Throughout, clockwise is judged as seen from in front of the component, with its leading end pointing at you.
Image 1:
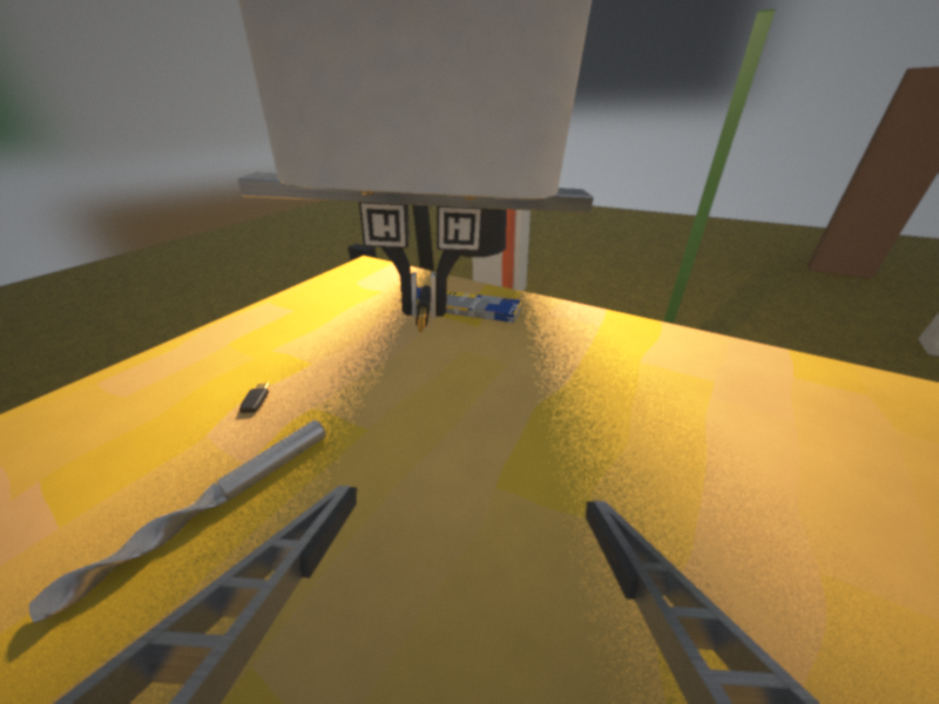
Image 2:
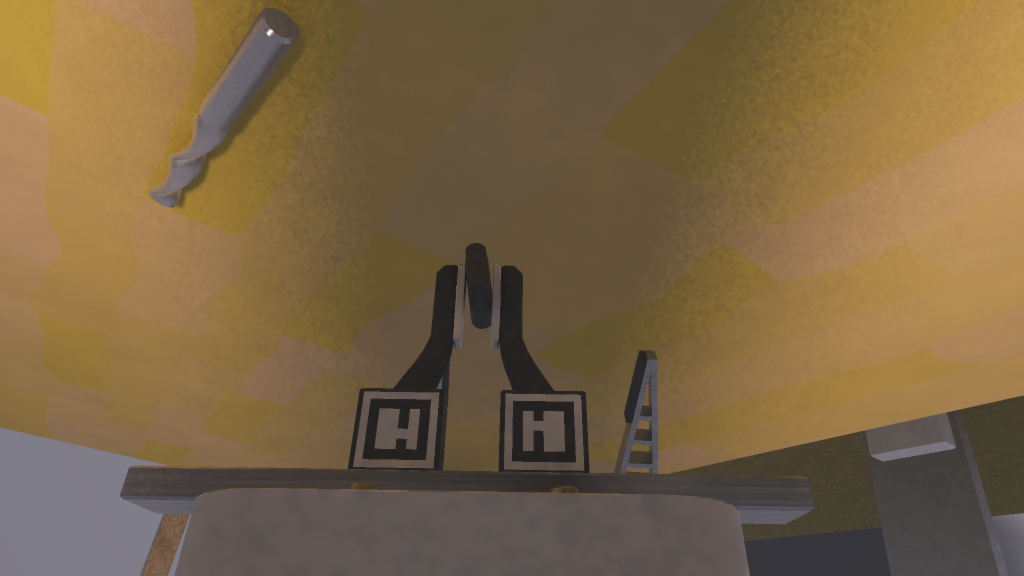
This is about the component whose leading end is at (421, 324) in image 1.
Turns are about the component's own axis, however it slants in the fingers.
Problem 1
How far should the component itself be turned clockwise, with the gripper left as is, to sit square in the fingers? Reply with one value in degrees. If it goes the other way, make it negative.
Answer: -8
